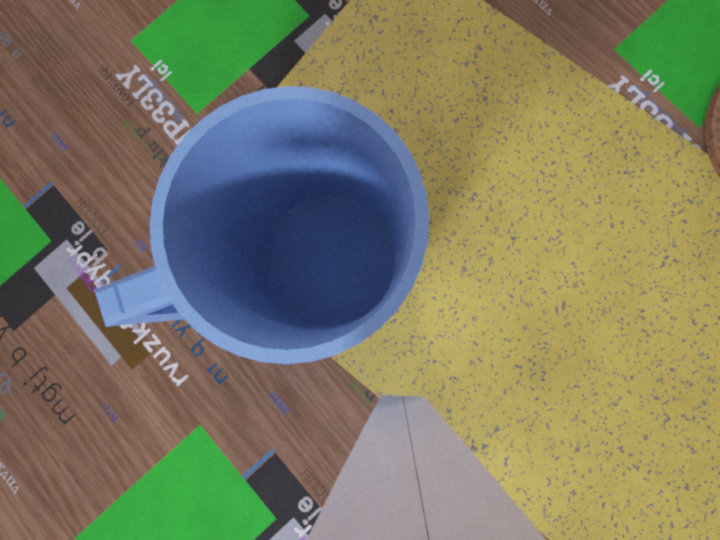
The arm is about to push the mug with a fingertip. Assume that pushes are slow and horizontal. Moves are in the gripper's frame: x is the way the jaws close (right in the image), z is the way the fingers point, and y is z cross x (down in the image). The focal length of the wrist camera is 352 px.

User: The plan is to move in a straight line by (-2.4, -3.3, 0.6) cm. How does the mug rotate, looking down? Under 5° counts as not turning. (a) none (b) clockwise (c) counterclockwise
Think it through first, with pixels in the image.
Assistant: The push goes from (401, 406) to (331, 303).
In the image, it goes mostly up.
The center of mass is at (304, 254). Projected to the push's height, it's at (292, 246).
The push's line passes through the center of mass.
Pushing up, through the center of mass, slides it with almost no turn.
Answer: a

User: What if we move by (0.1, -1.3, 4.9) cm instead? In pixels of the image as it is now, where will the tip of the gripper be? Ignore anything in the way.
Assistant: (396, 328)

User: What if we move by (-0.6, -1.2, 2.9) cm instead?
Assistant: (382, 343)

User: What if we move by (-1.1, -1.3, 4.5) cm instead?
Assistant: (371, 329)

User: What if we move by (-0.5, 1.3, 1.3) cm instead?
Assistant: (384, 421)
